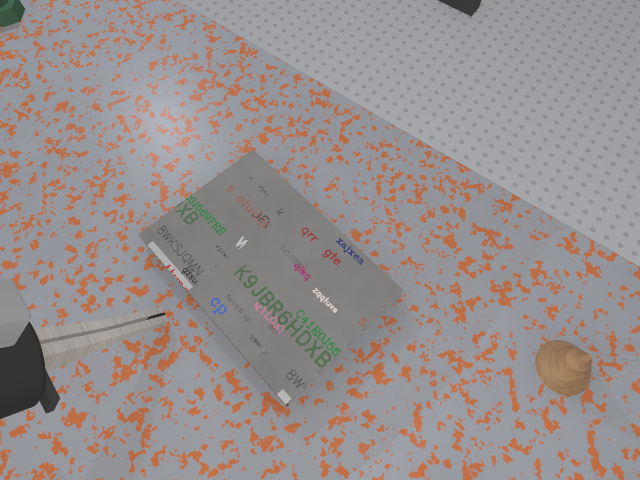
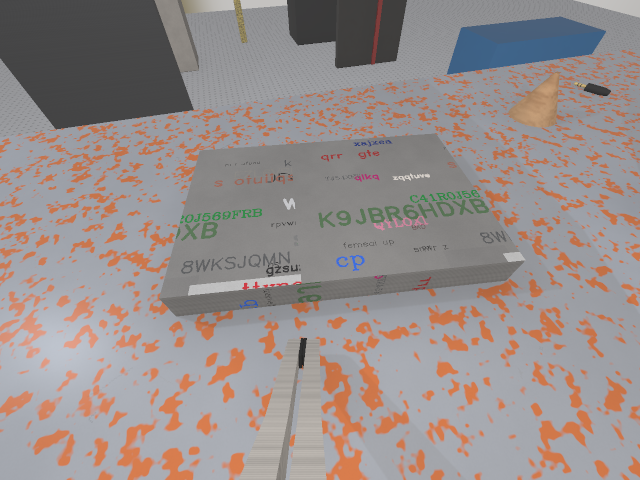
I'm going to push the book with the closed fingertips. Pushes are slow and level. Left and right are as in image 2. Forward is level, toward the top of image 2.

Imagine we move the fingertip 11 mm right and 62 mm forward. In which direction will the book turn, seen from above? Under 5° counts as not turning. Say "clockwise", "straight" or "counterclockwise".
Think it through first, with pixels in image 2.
The push goes from (304, 343) to (322, 251).
In image 2, it goes mostly up.
The center of mass is at (332, 206).
The push's line passes through the center of mass.
Pushing up, through the center of mass, slides it with almost no turn.
Answer: straight
